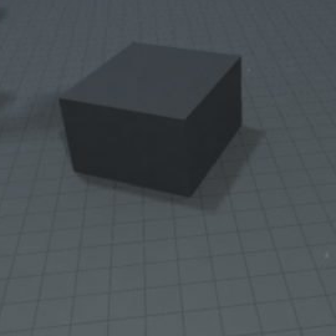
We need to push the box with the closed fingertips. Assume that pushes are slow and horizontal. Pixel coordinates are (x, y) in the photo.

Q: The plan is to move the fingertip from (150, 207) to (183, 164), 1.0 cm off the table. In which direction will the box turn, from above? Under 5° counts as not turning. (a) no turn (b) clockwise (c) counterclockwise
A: c
